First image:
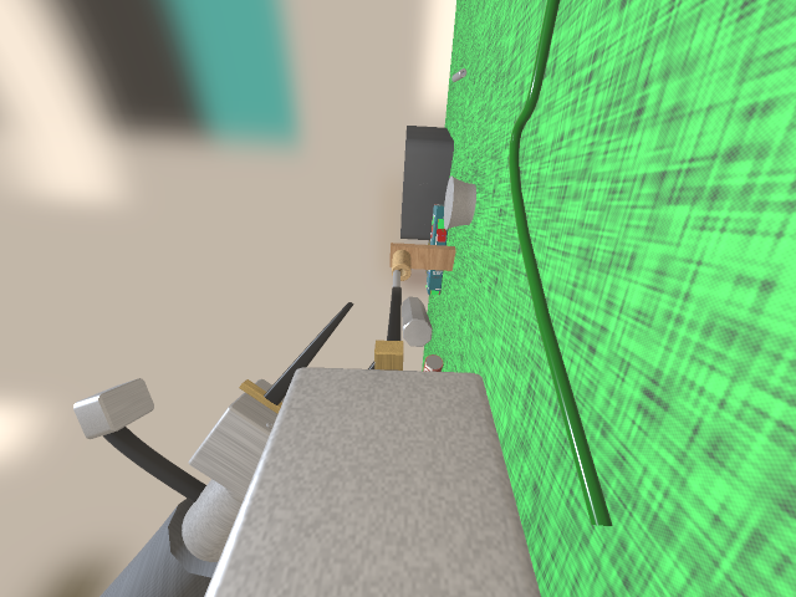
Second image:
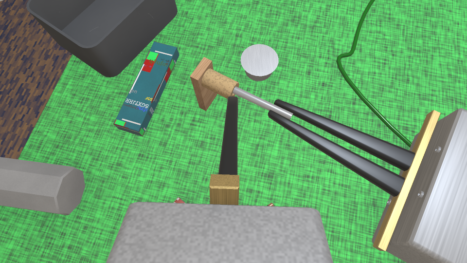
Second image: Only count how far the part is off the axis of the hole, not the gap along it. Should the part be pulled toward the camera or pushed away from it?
pushed
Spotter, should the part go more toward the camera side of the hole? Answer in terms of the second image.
No
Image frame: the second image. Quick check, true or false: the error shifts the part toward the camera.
True
